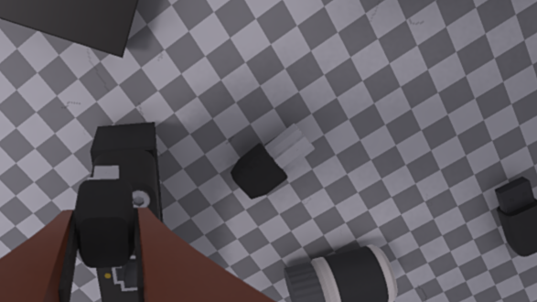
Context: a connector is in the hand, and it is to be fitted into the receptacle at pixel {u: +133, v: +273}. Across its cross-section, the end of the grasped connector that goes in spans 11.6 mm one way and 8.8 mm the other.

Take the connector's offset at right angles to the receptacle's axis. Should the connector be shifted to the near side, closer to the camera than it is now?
No

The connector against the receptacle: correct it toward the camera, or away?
away

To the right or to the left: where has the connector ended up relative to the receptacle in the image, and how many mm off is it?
To the left, 10.6 mm

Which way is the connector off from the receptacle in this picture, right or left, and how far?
Left, 10.6 mm

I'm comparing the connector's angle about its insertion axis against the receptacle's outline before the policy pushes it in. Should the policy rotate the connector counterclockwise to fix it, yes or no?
Yes.

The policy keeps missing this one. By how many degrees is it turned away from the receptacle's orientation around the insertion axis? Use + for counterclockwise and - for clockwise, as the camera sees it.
-5°

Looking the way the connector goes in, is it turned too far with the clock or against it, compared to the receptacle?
With it

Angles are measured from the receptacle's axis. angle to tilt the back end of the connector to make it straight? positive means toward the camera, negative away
-3°

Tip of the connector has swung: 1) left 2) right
1

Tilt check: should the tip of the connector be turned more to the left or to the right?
right

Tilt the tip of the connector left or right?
Right
